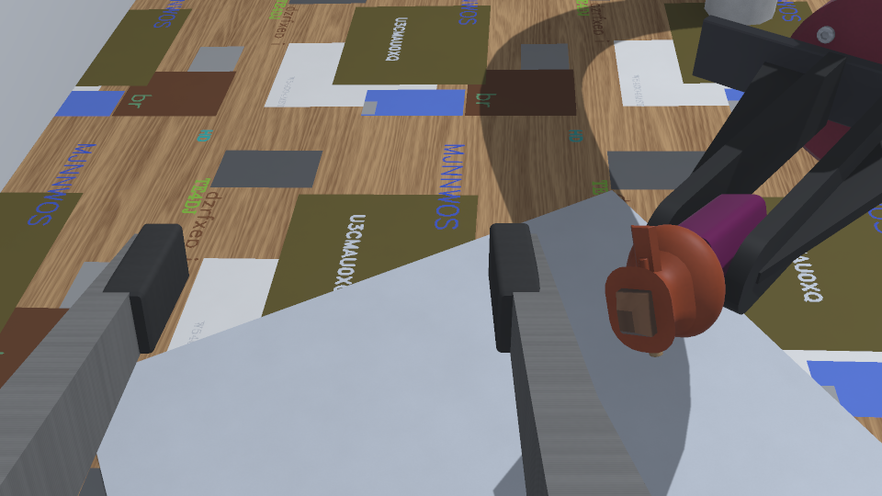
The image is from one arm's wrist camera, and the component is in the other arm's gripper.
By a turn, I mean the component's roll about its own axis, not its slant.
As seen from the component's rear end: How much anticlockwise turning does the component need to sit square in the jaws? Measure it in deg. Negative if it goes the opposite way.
22
